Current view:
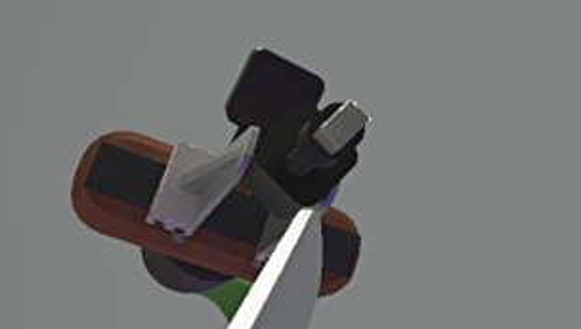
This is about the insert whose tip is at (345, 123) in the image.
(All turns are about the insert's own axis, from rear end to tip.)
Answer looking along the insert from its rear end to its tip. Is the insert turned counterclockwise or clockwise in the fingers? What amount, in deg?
counterclockwise, 26°
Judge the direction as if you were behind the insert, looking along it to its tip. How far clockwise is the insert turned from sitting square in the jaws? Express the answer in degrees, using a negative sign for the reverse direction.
-26
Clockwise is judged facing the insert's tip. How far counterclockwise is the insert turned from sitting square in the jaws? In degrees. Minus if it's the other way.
-26
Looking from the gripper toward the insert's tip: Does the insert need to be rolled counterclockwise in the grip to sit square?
no
